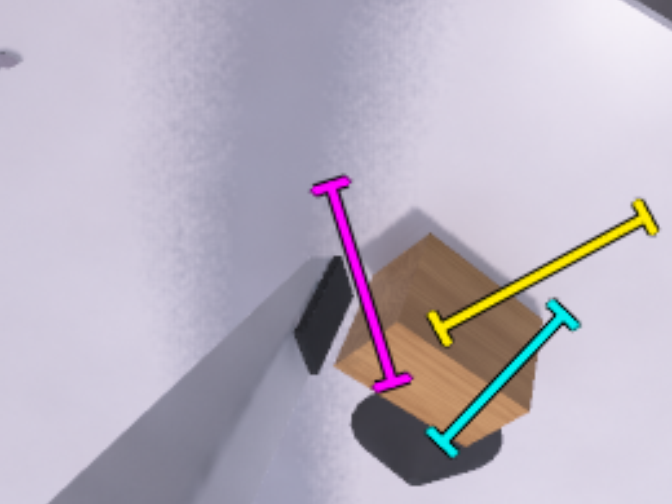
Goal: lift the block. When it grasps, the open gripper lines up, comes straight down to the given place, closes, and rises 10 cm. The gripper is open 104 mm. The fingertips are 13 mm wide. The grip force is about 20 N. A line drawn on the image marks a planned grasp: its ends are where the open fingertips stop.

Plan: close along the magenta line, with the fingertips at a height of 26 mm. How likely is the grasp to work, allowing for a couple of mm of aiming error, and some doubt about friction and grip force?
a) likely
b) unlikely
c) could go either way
b
